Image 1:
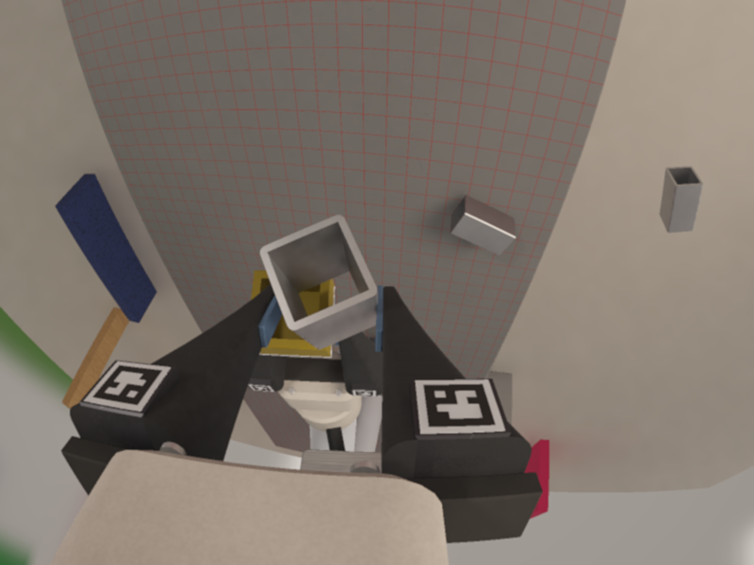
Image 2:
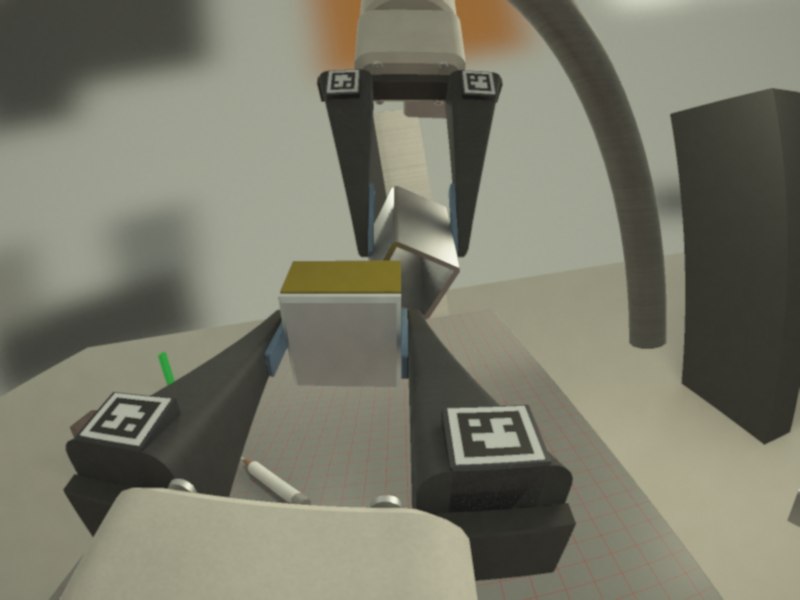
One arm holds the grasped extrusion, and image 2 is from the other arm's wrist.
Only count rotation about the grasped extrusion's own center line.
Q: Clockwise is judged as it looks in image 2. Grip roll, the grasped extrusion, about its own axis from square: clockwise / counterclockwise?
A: clockwise
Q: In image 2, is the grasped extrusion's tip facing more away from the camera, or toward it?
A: toward
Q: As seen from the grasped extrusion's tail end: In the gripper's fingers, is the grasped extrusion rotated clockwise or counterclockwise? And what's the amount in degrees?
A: counterclockwise, 25.4°
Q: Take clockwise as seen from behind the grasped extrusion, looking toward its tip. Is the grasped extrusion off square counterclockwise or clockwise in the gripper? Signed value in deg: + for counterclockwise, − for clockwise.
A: 25.4
